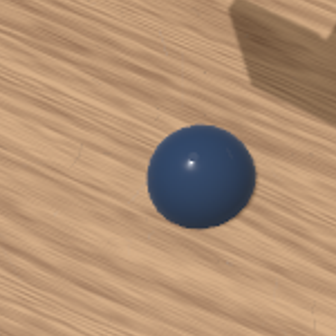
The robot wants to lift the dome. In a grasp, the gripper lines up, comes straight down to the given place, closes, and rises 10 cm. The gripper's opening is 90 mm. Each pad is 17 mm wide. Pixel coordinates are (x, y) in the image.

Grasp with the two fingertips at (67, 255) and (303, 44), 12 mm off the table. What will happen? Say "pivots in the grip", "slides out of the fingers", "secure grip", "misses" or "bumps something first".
slides out of the fingers
